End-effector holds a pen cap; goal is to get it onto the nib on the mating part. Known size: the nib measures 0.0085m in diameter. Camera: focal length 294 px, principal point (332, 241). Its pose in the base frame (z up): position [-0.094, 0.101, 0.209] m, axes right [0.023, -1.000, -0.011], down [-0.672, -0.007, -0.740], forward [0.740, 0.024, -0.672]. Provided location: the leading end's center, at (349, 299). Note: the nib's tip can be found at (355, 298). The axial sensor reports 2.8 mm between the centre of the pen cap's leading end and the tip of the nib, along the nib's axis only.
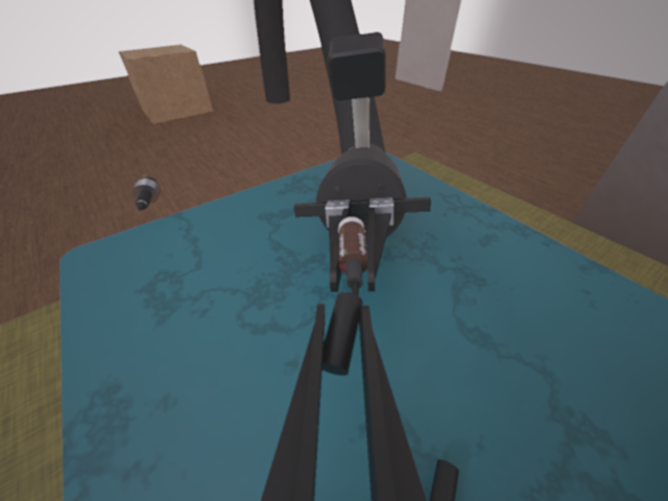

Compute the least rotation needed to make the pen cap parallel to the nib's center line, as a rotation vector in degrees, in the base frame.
[2, 18, 13]
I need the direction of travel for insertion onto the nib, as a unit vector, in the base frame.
[0.98, 0.00, -0.19]
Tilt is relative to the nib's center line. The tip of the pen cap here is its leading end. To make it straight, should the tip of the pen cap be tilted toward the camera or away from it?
The tip should be tilted 18° away from the camera.
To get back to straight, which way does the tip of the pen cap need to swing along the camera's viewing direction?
Away from the camera
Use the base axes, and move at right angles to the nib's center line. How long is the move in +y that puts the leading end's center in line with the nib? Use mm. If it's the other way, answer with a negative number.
-2.8
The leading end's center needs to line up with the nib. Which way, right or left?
right
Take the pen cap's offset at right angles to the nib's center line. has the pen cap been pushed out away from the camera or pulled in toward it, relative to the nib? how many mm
pulled in toward the camera, 2.1 mm
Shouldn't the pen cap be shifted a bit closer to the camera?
No
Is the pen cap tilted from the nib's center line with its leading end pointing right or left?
right
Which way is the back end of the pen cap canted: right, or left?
It's canted left.
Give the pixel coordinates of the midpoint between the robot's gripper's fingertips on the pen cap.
(342, 310)
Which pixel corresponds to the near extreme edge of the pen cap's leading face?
(348, 291)
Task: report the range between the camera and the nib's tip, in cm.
13.2 cm
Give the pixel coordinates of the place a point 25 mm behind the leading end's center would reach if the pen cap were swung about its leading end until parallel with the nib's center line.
(351, 347)
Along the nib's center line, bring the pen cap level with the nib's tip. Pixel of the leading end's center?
(349, 294)
